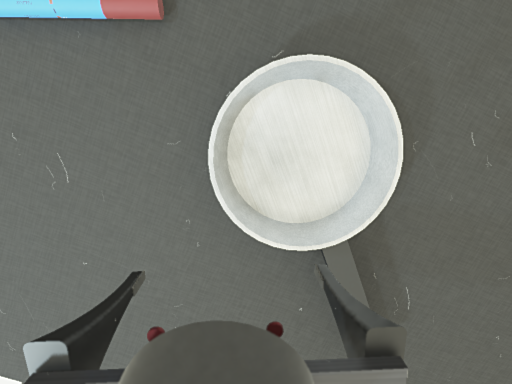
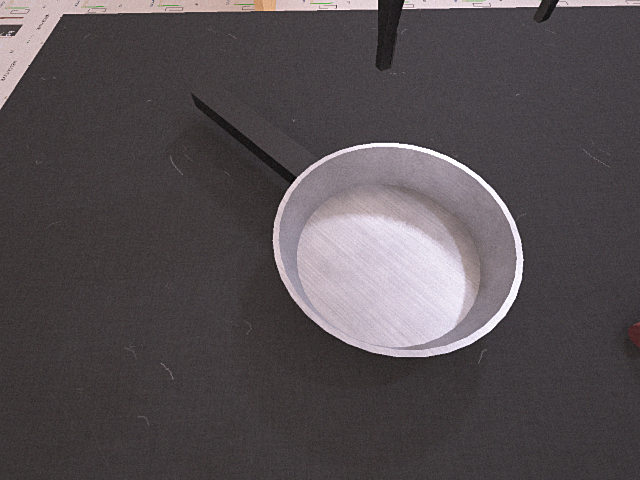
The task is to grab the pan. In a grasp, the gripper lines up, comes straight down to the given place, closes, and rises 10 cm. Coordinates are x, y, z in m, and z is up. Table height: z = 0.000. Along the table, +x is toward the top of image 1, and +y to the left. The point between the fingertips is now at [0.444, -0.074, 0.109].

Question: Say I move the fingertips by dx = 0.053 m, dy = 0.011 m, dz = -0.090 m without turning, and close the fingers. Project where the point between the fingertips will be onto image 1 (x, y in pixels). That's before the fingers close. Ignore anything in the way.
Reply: [220, 152]

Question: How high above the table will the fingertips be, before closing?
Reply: 0.019 m

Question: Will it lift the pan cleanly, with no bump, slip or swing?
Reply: No
